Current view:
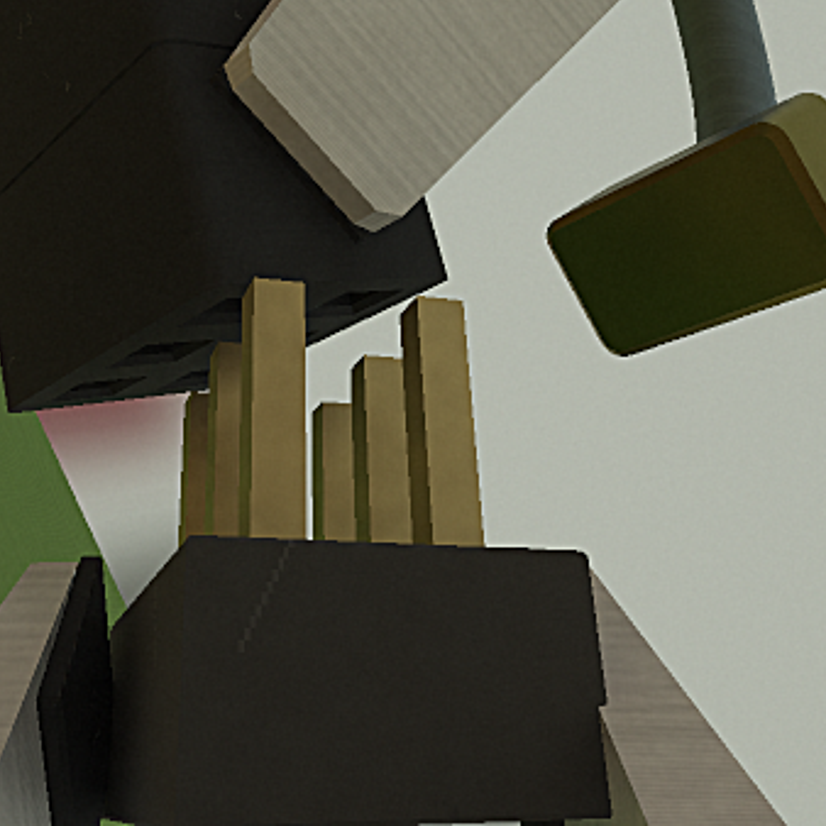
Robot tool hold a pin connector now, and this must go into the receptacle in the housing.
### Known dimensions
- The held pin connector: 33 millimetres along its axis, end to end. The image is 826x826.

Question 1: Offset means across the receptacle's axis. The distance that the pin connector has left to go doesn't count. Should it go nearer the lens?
No
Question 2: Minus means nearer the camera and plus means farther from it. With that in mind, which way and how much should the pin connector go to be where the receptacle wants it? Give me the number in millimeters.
+9.1 mm
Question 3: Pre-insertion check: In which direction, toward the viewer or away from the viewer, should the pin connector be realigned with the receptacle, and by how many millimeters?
Away from the viewer, 9.1 mm
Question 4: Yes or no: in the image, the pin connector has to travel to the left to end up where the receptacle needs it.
Yes
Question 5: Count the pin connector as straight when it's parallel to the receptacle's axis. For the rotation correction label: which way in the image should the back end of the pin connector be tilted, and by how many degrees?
Right, 13°
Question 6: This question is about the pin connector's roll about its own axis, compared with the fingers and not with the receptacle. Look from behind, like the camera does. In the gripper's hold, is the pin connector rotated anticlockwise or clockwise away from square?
It's rotated clockwise by 16 degrees.
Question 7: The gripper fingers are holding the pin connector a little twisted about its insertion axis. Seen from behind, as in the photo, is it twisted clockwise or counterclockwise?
Clockwise
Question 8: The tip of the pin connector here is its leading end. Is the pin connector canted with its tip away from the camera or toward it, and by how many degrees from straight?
Tip away from the camera, 12°
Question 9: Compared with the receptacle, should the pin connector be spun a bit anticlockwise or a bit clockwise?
clockwise
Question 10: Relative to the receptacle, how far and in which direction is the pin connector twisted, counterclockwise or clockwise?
It's twisted 21° counterclockwise.
